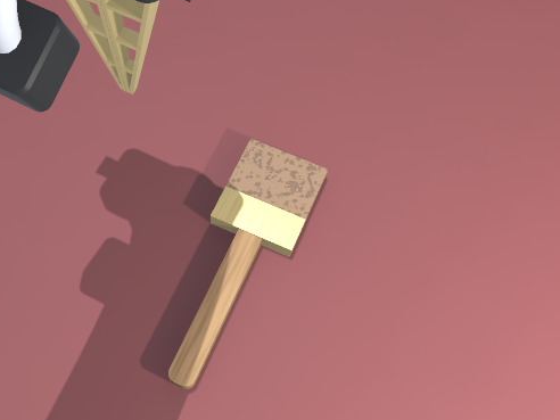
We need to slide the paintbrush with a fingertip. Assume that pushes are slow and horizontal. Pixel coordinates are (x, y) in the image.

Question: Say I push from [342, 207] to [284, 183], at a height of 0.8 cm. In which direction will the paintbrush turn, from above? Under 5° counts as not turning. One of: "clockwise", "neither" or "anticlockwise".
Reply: anticlockwise
